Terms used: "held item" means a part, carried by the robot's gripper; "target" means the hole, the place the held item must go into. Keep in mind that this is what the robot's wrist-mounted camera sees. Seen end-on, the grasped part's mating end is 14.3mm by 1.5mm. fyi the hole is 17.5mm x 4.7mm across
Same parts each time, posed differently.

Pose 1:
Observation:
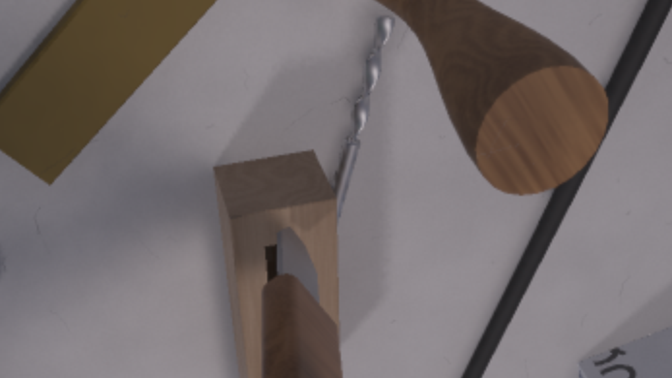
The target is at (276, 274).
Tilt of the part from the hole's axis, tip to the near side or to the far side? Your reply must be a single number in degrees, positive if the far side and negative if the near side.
7

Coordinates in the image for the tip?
(296, 235)

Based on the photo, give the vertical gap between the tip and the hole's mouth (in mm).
1.6 mm

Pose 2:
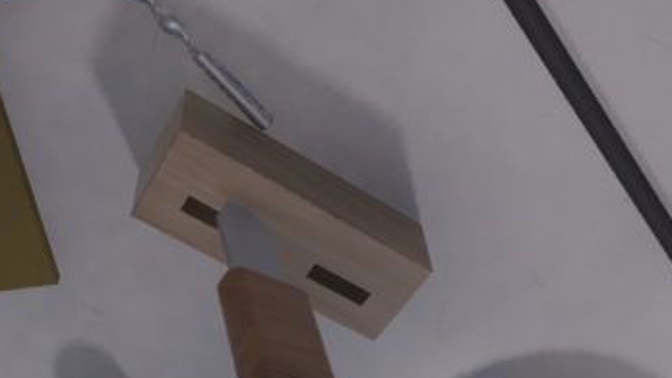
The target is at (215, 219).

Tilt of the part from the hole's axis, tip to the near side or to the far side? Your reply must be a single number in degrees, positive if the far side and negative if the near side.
-6

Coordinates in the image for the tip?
(238, 205)

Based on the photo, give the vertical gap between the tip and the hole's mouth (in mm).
8.9 mm

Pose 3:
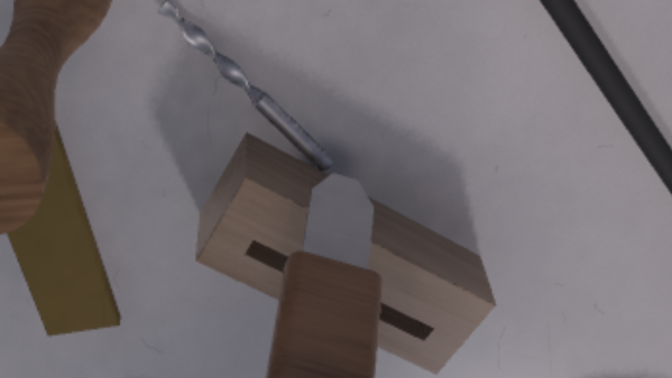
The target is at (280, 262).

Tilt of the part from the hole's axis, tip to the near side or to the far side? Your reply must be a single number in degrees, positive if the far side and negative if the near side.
-11

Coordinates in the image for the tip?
(344, 177)

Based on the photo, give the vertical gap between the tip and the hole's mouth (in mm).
4.1 mm
